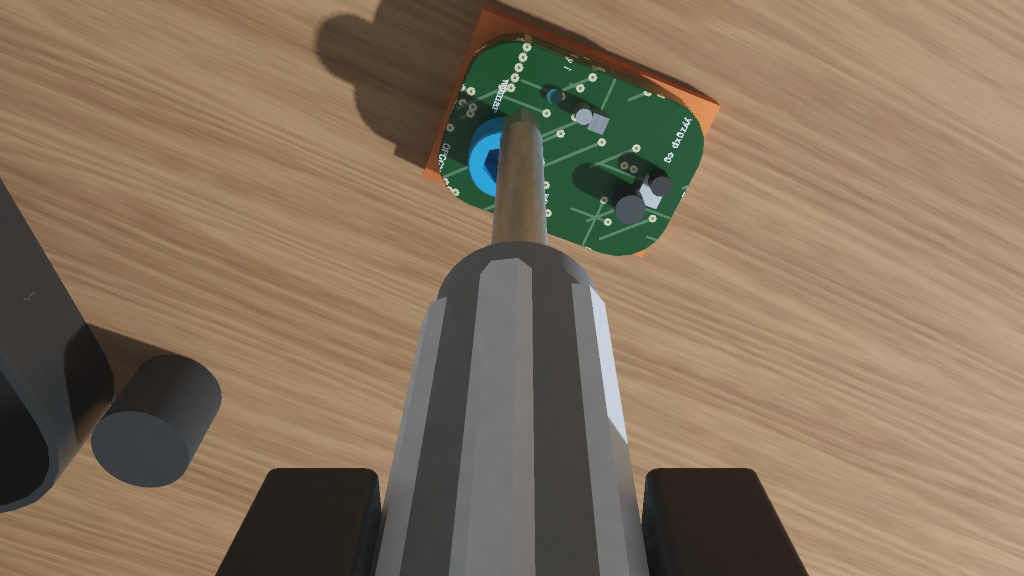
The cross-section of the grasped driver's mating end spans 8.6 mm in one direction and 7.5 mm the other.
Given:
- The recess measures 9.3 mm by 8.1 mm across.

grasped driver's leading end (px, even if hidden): [521, 126]
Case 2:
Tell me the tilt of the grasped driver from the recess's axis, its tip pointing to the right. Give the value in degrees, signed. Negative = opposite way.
0
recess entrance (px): [502, 165]
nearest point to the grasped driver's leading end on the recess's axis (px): [501, 174]
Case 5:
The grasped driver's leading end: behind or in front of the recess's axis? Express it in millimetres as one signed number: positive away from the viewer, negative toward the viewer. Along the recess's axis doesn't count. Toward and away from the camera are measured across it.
-11
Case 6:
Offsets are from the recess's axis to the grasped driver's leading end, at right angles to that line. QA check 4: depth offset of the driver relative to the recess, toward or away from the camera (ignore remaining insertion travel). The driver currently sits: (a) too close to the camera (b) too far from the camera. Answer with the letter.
a
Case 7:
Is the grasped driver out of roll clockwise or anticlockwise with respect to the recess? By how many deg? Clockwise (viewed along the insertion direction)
anticlockwise, 21°
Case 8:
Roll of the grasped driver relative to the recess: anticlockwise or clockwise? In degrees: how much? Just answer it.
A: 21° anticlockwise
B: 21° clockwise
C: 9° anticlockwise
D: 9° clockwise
A
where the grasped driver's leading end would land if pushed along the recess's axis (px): [521, 118]
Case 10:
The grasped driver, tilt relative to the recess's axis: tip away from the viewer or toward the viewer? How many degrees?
toward, 1°
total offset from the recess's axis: 12 mm
